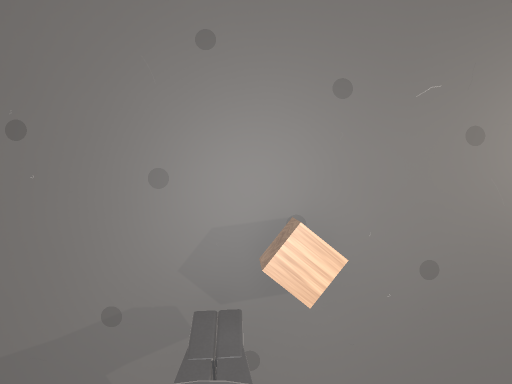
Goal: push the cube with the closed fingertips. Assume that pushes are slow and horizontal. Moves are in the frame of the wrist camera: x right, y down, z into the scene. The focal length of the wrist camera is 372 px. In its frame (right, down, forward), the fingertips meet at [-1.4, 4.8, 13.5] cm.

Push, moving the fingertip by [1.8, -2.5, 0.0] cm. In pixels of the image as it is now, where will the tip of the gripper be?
[267, 257]

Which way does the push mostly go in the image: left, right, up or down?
up

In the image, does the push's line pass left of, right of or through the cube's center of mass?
Left of it

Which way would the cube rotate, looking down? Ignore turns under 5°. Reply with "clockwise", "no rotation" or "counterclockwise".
clockwise

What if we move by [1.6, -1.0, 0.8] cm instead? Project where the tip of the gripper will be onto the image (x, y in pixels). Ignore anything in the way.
[261, 290]
